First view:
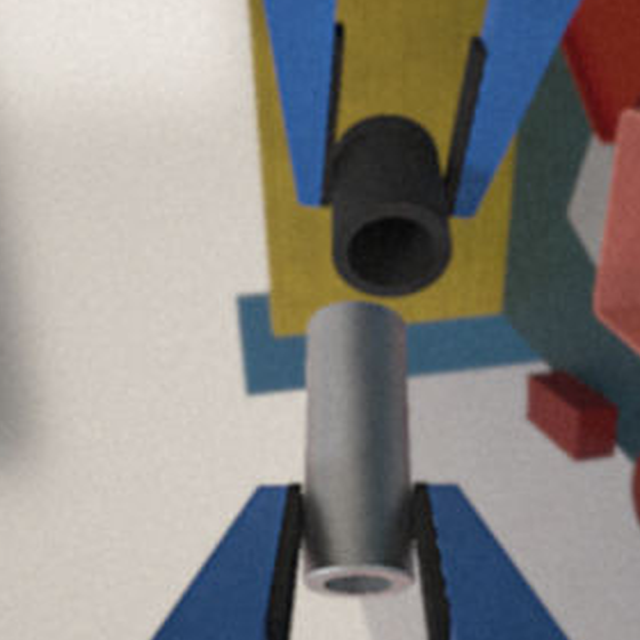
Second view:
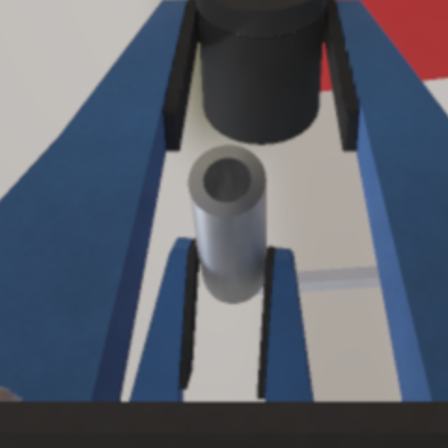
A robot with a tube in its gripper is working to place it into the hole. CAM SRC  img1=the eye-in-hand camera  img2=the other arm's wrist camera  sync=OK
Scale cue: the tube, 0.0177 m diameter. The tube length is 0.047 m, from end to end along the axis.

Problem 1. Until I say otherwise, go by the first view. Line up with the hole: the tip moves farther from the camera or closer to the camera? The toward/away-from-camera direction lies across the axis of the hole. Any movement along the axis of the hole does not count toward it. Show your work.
The first view: tip at [356, 329], hole at [391, 253]
The second view: tip at [227, 179], hole at [261, 101]
Let g be the gap along the axis, d the offset away from the first view's camera, and s the offset to the right in the first view
s ≈ -7.5 mm
In the first view it looks 12.9 mm out along the axis: 0.64 g + 0.77 d + 0.03 s = 12.9
In the second view it looks 17.1 mm out along the axis: 0.74 g - 0.67 d + 0.11 s = 17.1
Solving: g = 22.6 mm, d = -1.8 mm
=> Farther
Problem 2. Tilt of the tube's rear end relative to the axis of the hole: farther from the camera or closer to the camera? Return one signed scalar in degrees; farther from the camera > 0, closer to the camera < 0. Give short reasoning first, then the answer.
Tip at [356, 329]
30 mm back along its center line: [357, 482]
If it were straight, that would be at [360, 464]
The difference has a component of 21.5 px farther from the camera
At about 3.54 px/mm, that's 21.5 / 3.54 = 6.1 mm
Its rear end leans asin(6.1 / 30) = 12° that way, so its tip points closer to the camera
=> +12
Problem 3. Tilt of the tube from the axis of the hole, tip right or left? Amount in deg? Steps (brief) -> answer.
Tip at [356, 329]
30 mm back along its center line: [357, 482]
If it were straight, that would be at [360, 464]
The difference has a component of 4.6 px left
At about 6.21 px/mm, that's 4.6 / 6.21 = 0.7 mm
Its rear end leans asin(0.7 / 30) = 1° that way, so its tip points right
=> 1 degree right
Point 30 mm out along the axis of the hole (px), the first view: [400, 363]
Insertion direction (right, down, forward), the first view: [-0.03, -0.78, 0.63]
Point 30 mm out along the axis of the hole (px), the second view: [261, 199]
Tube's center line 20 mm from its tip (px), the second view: [230, 222]
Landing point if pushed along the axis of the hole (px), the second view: [224, 103]
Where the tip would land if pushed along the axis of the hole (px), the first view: [354, 248]
